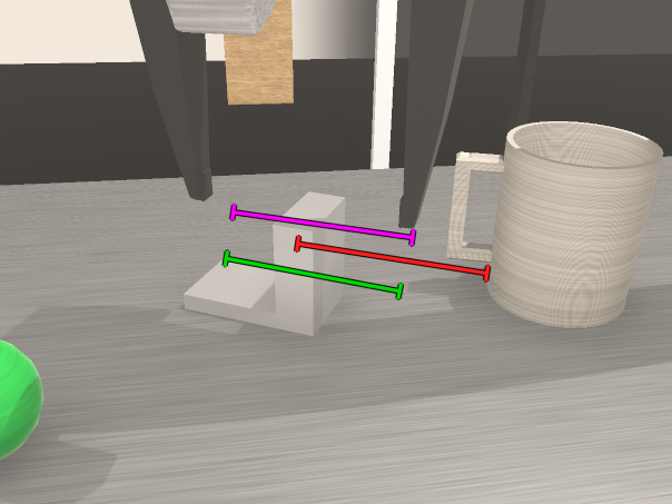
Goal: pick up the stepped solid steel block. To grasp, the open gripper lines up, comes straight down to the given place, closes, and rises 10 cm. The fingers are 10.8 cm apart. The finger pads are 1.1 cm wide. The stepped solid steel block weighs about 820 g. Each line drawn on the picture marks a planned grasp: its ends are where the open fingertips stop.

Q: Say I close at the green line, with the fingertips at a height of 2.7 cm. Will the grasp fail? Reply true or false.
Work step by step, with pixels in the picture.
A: Open fingertips: [226, 258] and [399, 291]
Way in: clear.
The fingers overlap it by 3.9 cm from their tips.
Width at the pads: 2.2 cm
Once gripped, the pads press on it head-on.
Weight: about 820 g
Center of mass: [292, 271], 1.3 cm horizontally from the middle of where it's gripped
The pads can hold that.
Answer: false
